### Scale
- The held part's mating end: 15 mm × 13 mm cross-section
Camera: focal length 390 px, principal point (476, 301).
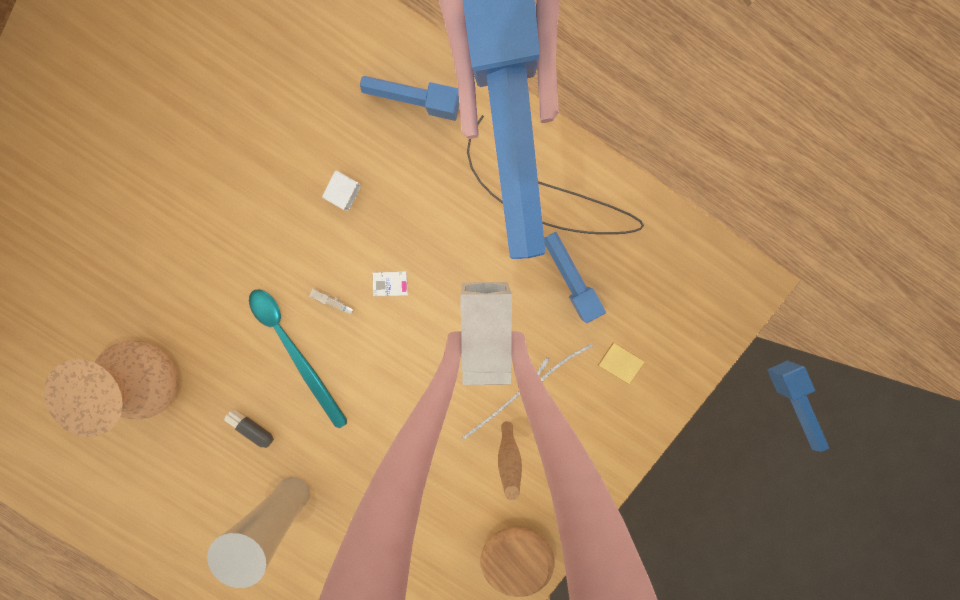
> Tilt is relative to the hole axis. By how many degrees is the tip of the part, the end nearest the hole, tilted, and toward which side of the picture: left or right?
8° to the right
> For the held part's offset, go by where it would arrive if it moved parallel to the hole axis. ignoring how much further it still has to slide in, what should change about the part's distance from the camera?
make it closer
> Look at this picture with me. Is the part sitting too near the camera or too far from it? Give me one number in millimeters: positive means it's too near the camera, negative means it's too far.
-7 mm
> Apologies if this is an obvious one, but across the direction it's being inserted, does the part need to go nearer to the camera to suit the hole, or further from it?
nearer
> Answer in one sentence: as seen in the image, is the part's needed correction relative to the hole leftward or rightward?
Its needed correction is leftward.
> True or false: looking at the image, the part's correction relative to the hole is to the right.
False
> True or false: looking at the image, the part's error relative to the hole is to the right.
True
